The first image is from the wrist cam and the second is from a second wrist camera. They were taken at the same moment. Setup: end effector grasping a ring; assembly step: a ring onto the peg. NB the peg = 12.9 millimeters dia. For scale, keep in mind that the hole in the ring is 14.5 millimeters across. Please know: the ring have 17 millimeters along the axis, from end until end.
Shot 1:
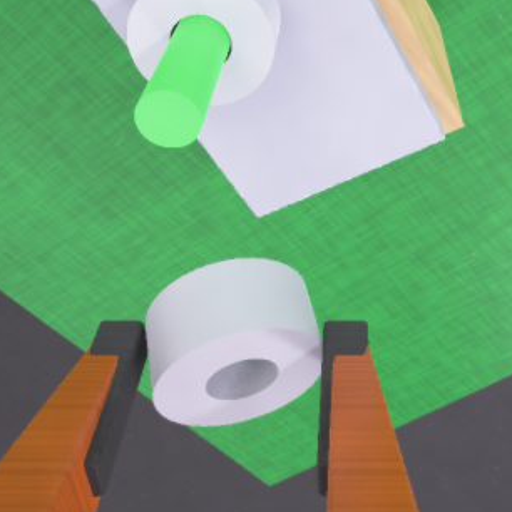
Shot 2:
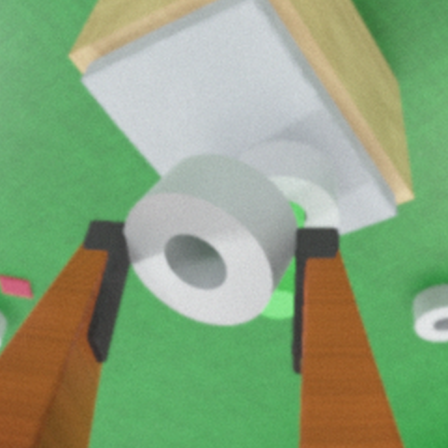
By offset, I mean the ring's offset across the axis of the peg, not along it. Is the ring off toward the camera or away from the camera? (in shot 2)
toward the camera
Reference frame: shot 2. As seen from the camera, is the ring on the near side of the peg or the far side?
near
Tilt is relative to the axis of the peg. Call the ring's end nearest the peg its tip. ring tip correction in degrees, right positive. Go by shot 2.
-19
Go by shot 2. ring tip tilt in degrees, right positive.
19
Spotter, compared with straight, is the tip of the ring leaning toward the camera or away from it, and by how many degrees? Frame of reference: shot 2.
Away from the camera, 9°
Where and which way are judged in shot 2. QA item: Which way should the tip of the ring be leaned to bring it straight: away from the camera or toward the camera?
The tip should be leaned 9° toward the camera.
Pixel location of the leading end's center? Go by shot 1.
(228, 308)
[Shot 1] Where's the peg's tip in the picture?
(168, 119)
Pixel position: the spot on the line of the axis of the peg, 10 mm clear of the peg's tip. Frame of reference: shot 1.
(155, 149)
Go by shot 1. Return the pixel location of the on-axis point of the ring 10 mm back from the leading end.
(236, 350)
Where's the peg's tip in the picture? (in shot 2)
(277, 304)
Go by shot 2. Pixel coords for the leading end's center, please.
(227, 219)
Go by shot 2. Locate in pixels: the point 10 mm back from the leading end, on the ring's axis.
(208, 245)
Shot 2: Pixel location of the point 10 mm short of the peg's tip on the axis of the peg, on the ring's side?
(275, 334)
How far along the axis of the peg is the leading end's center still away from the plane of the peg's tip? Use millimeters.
7.8 mm
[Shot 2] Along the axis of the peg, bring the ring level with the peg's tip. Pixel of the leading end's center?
(231, 195)
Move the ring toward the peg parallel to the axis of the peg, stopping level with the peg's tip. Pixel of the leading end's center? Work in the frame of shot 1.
(233, 282)
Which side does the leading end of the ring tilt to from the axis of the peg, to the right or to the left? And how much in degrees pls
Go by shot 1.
20° left
